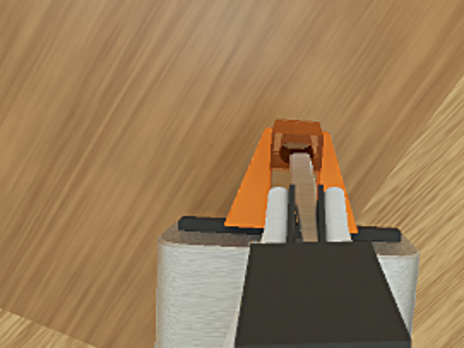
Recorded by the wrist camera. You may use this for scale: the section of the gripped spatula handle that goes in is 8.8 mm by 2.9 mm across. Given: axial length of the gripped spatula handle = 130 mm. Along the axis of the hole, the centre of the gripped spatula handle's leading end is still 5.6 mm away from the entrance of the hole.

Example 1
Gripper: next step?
Roll the gripped spatula handle 4 degrees clockwise, as seen from its rear end. Then push it straight in.

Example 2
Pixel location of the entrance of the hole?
(296, 153)

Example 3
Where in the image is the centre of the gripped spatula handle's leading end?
(299, 155)

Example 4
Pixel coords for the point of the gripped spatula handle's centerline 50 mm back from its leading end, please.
(304, 192)

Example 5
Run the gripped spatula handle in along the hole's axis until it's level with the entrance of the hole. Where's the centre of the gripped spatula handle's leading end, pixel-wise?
(299, 152)

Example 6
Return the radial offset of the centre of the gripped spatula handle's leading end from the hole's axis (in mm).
2 mm
